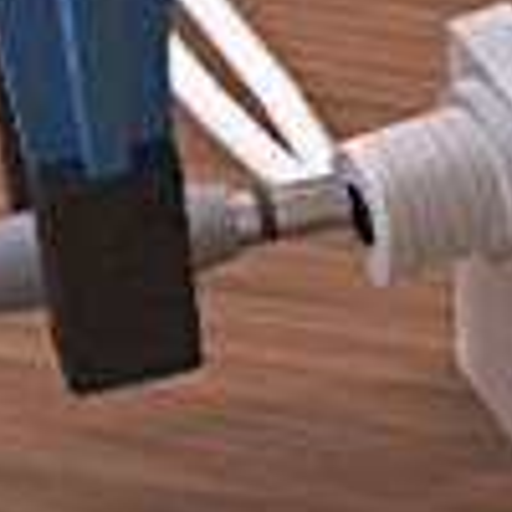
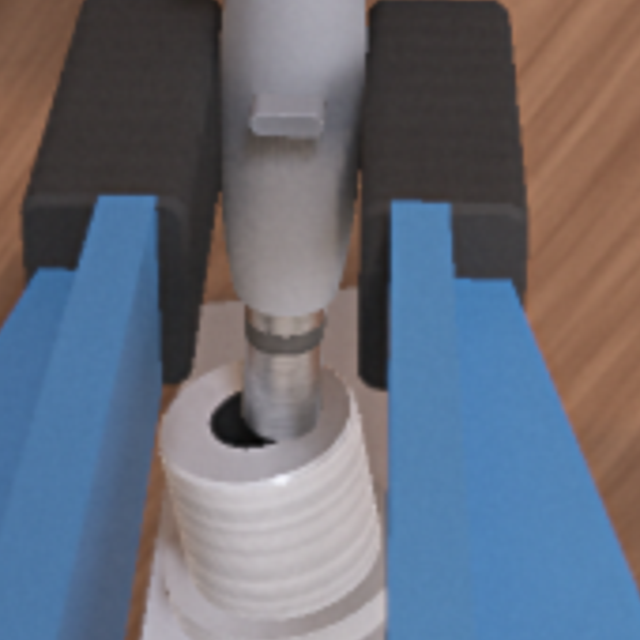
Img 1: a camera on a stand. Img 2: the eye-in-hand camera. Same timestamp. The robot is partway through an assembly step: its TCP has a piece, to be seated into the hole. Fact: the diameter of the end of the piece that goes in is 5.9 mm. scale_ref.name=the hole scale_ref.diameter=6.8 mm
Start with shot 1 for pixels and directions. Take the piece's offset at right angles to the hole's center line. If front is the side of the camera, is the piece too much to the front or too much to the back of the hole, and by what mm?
Too much to the back, 1 mm.
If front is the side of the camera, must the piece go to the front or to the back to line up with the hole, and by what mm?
To the front, 1 mm.
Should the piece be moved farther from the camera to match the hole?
No
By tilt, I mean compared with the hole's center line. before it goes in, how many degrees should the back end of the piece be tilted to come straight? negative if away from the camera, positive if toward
+8°
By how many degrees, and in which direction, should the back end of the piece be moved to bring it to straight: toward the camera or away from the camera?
8°, toward the camera
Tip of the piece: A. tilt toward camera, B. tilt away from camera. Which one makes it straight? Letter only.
B
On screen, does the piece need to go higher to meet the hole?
No
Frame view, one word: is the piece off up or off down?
up
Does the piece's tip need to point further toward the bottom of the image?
No
